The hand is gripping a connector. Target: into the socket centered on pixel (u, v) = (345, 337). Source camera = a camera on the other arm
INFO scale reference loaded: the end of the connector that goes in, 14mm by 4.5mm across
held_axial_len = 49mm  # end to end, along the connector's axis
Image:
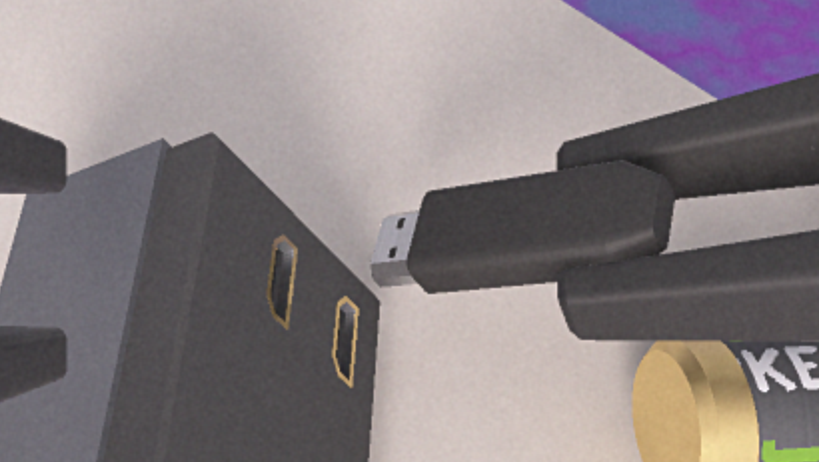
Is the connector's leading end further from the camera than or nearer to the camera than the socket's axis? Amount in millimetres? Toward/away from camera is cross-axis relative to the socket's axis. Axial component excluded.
further, 12.1 mm
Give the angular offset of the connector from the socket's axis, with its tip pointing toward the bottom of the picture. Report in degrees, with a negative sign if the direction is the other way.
-8
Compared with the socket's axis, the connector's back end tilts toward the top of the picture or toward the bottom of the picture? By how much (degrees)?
down, 8 degrees
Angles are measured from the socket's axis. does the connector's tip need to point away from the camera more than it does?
no
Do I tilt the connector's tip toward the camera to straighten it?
Yes.
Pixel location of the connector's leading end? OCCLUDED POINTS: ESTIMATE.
(382, 247)
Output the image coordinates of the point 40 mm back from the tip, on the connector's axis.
(604, 220)
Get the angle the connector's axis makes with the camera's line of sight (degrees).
58 degrees
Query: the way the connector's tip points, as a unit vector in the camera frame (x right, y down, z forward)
[-0.70, 0.10, 0.70]
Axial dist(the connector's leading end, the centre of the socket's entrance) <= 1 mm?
no
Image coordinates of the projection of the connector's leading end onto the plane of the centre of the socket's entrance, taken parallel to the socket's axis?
(355, 255)
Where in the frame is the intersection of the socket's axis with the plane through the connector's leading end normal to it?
(372, 331)
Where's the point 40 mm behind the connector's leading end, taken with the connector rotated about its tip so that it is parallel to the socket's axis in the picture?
(607, 184)
